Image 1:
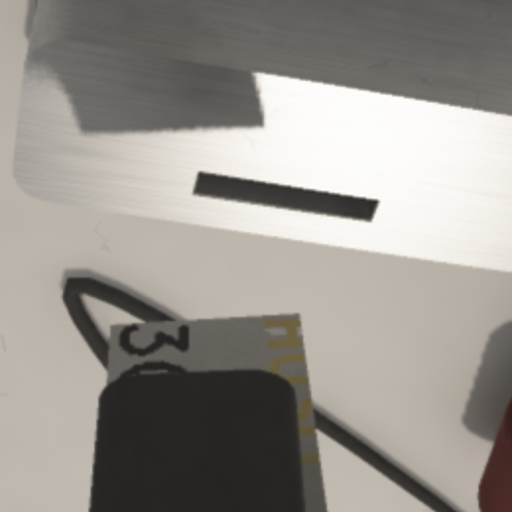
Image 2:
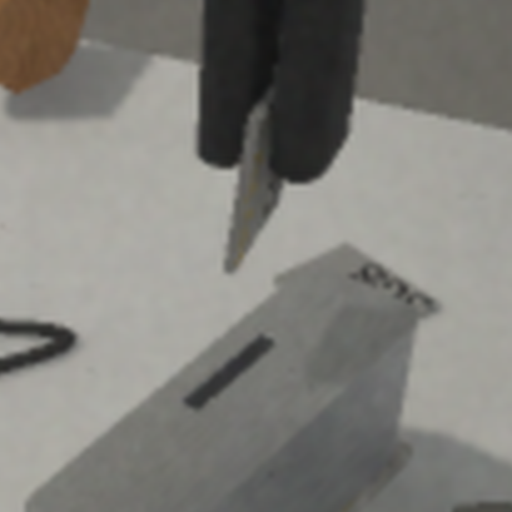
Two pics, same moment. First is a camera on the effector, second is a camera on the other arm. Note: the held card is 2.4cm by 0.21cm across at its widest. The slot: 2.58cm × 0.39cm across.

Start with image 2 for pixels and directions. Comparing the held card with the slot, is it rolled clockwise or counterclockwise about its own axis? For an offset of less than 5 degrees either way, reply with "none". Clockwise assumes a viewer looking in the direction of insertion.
counterclockwise

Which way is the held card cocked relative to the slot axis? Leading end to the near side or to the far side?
far side

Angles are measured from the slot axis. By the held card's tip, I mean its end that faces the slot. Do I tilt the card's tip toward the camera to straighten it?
Yes.

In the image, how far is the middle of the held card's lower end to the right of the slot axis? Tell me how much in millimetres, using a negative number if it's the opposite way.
2

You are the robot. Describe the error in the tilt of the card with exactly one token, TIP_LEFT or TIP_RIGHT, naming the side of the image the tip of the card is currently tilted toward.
TIP_LEFT

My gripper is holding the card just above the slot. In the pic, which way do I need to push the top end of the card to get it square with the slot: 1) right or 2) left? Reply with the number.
2

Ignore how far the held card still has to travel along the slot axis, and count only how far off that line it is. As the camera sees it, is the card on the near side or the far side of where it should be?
the far side
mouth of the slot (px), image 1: (286, 197)
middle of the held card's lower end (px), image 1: (205, 324)
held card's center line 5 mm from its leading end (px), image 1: (206, 351)
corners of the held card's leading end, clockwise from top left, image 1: (110, 323), (299, 312), (299, 324), (112, 335)
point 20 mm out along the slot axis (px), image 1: (295, 299)
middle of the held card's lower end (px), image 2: (251, 236)
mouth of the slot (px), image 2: (231, 370)
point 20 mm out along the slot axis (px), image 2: (237, 282)
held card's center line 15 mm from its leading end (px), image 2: (264, 167)
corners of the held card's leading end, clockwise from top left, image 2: (268, 199), (279, 202), (233, 275), (222, 272)
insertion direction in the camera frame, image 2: [0.05, 0.70, 0.71]
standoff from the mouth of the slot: 22 mm
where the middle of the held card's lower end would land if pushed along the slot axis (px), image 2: (244, 332)
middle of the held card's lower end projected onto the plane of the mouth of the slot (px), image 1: (204, 210)
